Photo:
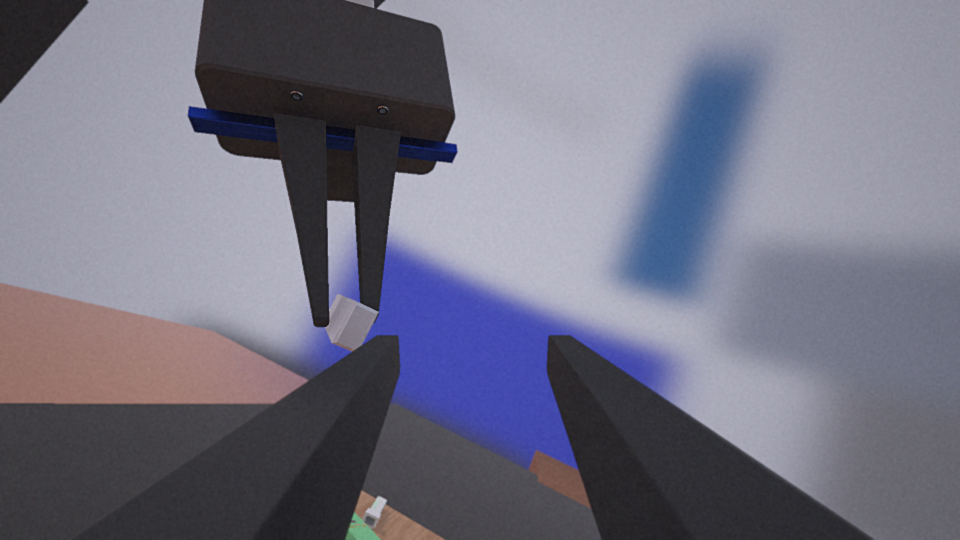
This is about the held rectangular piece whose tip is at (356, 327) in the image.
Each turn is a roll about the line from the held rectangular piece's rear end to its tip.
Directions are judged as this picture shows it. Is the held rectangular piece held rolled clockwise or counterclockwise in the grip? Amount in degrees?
clockwise, 28°
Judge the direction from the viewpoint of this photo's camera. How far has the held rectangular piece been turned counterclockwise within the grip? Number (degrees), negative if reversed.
-28
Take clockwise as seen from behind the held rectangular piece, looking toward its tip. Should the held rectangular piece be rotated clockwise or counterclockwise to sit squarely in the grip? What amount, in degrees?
clockwise, 28°
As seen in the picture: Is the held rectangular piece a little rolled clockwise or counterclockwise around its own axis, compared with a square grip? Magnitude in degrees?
clockwise, 28°
